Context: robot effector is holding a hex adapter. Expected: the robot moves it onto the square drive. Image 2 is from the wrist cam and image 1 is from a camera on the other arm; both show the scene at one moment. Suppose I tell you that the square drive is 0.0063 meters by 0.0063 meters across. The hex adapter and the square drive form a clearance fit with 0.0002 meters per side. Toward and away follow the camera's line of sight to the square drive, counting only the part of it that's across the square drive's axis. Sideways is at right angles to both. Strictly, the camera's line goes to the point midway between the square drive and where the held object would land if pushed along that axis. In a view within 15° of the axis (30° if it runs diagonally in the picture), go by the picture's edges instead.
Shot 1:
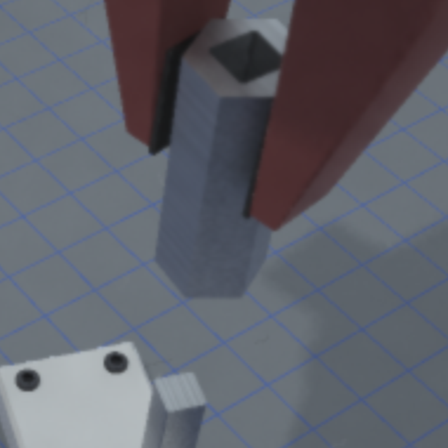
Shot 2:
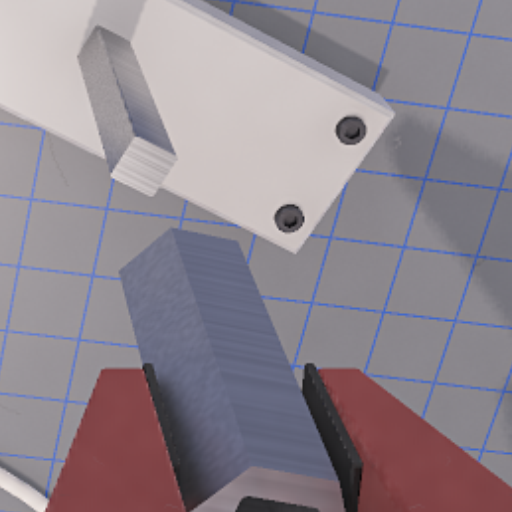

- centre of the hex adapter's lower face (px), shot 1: [209, 262]
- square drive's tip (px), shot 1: [180, 391]
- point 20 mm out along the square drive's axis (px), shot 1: [200, 303]
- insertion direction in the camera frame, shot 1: [-0.01, 0.62, 0.78]
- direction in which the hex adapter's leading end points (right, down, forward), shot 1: [0.03, 0.57, 0.82]
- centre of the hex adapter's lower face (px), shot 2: [184, 282]
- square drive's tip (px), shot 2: [144, 166]
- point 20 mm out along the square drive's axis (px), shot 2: [170, 243]
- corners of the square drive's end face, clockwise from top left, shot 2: [135, 135], [178, 157], [152, 197], [109, 176]
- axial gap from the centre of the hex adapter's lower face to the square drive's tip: 28 mm
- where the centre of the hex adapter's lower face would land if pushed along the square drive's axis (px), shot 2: [144, 167]
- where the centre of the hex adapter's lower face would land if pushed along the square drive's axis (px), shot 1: [180, 391]

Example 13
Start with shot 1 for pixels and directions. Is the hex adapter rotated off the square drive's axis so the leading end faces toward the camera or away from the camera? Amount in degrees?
3.8 degrees away

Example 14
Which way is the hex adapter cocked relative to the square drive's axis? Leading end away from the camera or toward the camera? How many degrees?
3.8 degrees away

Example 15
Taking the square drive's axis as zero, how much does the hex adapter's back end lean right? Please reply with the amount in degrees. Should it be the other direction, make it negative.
-1.2

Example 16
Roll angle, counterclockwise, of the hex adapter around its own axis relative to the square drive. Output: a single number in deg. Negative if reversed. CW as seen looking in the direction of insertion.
14.0
